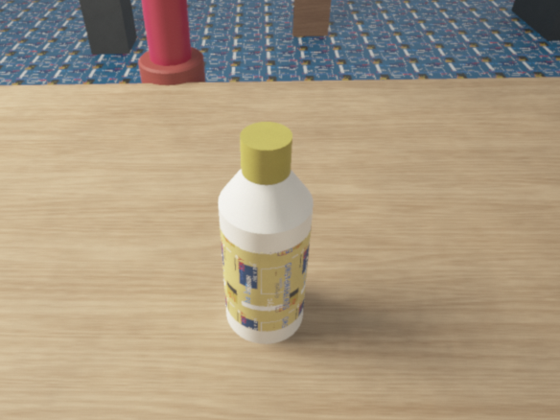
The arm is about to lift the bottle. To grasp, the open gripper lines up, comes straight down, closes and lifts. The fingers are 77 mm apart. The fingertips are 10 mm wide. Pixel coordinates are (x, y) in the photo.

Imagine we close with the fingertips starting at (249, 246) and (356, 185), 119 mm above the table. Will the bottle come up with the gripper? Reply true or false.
false
